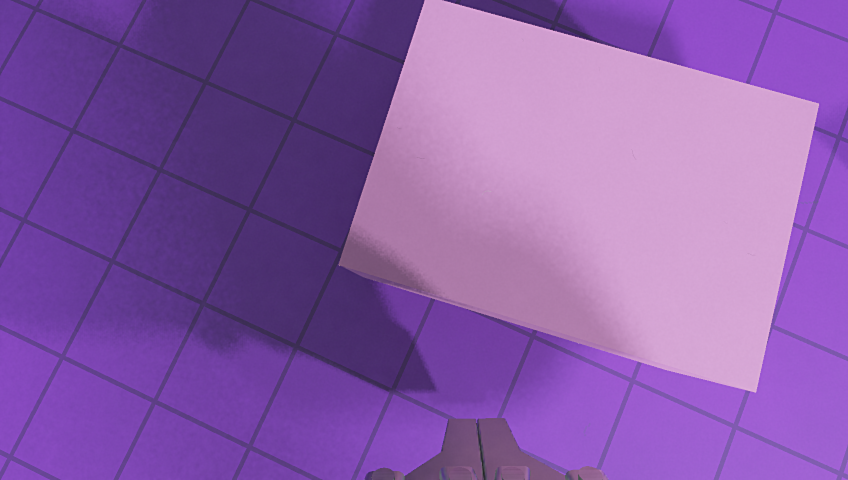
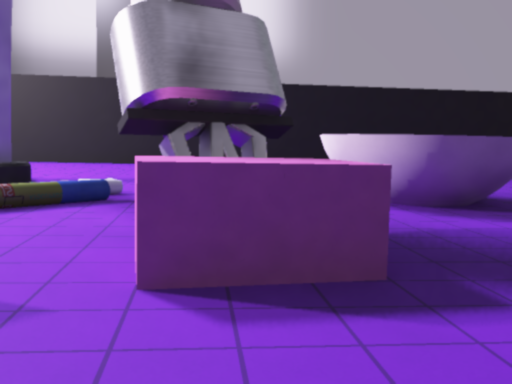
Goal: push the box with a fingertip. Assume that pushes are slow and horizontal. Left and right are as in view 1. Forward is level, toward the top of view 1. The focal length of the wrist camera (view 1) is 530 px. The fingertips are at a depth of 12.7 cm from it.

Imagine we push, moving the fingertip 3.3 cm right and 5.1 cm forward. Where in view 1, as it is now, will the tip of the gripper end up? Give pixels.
[604, 225]

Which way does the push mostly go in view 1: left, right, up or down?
up

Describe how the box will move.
It slides, and turns counterclockwise by about 30° (seen from above).

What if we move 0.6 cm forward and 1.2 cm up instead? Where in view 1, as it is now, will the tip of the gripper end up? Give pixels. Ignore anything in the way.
[480, 422]
